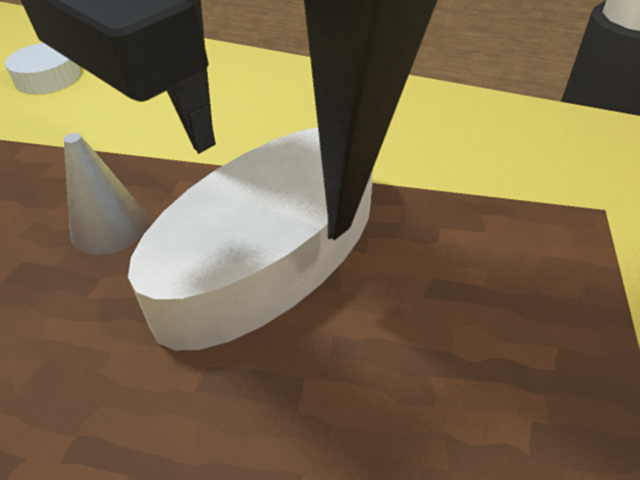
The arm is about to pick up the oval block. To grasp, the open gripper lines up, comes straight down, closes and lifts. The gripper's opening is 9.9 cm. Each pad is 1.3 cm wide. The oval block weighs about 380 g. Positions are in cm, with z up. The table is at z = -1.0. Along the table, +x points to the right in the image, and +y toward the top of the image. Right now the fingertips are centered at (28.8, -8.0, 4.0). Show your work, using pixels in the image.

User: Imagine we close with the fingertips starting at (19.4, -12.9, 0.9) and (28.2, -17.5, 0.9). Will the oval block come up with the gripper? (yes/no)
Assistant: Open fingertips: (79, 298) and (244, 378)
Their height above the table: 1.9 cm
Way in: clear.
The fingers overlap it by 2.2 cm from their tips.
They meet a corner or a slope.
That's too steep for friction to hold.
Answer: no
